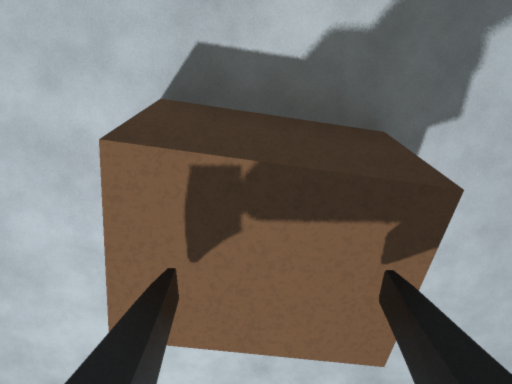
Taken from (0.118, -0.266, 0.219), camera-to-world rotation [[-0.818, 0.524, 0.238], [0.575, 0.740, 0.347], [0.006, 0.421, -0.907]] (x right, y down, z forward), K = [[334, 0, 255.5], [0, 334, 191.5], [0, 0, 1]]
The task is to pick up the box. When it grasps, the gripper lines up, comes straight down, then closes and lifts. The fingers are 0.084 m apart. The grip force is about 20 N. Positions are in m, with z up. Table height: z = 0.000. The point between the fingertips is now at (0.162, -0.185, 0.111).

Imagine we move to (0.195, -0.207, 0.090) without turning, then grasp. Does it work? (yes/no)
no
